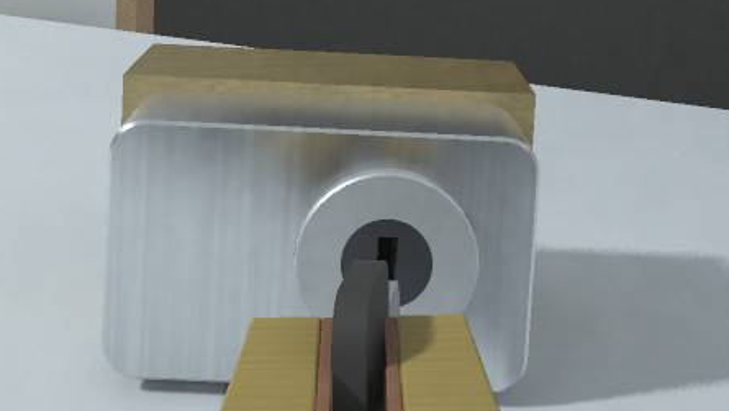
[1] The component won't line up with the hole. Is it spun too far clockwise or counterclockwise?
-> It's spun 4° too far counterclockwise.
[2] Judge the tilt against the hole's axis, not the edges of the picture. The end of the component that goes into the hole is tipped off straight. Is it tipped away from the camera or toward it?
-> away
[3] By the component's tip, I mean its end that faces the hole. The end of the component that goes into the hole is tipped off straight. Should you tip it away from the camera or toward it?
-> toward
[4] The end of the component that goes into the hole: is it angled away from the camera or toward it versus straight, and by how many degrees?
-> Away from the camera, 5°
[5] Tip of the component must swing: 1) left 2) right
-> 1
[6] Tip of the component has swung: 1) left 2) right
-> 2
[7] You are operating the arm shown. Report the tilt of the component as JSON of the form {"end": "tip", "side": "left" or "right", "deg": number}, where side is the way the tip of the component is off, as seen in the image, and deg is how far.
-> {"end": "tip", "side": "right", "deg": 7}
